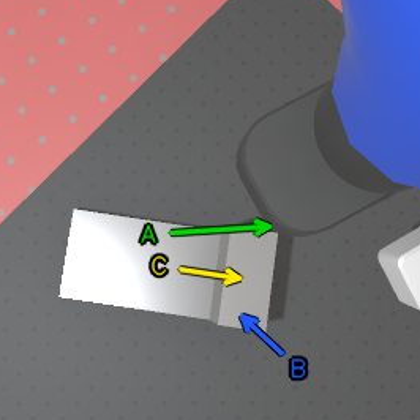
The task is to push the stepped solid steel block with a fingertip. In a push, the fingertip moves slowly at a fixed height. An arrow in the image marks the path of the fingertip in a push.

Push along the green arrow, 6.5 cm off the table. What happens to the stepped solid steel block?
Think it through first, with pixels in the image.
The push goes from (171, 232) to (269, 226).
In the image, it goes mostly right.
The center of mass is at (194, 271). Projected to the push's height, it's at (199, 271).
The push's line passes above the center of mass.
Pushing right, above the center of mass, turns it clockwise.
Answer: It slides, and turns clockwise by about 25° (seen from above).
